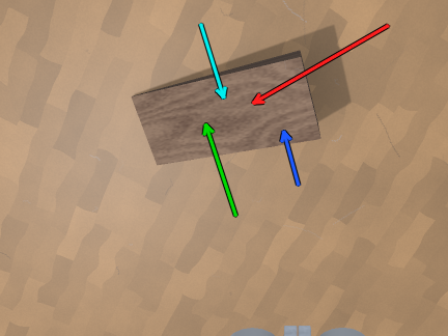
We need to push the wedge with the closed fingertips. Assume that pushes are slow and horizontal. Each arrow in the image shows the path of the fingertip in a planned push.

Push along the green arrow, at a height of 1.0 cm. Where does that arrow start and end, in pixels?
From (235, 215) to (205, 125)

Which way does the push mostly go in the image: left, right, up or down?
up

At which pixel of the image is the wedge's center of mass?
(247, 107)

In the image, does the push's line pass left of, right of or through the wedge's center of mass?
Left of it

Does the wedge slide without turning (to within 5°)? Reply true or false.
false
